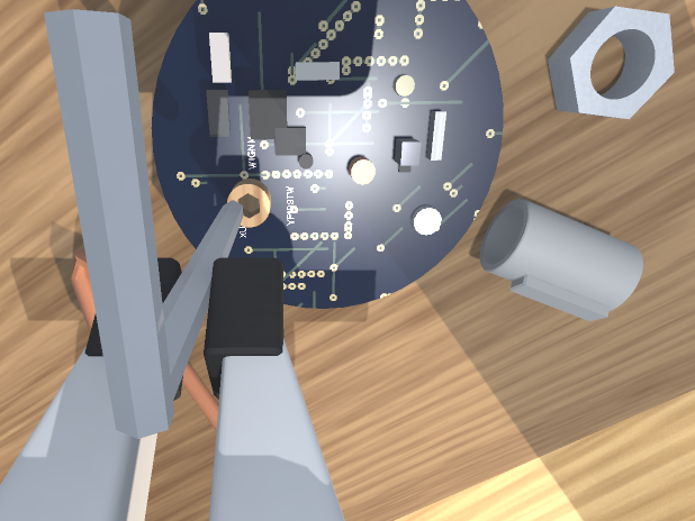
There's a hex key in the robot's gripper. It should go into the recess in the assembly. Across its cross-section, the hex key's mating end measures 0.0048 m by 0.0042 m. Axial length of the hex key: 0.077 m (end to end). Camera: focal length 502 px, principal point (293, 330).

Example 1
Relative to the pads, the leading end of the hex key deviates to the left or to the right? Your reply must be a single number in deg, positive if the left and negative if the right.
-0.3
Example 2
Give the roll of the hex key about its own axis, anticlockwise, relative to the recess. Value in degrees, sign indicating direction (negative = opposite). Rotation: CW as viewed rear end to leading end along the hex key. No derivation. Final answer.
-1.1
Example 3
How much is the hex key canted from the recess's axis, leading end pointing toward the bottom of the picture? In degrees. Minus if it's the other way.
1.7
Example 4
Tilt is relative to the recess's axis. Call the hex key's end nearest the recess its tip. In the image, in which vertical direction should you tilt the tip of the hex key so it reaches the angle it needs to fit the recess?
Up
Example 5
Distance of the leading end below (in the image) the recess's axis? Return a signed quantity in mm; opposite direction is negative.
0
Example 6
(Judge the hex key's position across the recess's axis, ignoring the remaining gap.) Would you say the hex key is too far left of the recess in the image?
Yes
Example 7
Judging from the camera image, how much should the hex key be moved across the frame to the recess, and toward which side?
3 mm toward the right
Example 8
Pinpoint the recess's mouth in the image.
(248, 206)
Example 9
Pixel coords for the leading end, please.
(233, 210)
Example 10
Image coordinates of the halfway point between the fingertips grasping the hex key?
(202, 286)
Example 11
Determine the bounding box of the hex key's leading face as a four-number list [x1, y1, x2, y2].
[223, 200, 243, 221]
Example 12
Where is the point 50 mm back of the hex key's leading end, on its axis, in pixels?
(193, 291)
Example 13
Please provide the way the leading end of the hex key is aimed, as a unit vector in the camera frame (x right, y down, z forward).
[-0.01, -0.42, 0.91]
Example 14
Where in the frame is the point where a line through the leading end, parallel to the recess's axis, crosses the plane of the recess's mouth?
(235, 206)
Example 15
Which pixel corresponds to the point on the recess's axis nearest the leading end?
(247, 210)
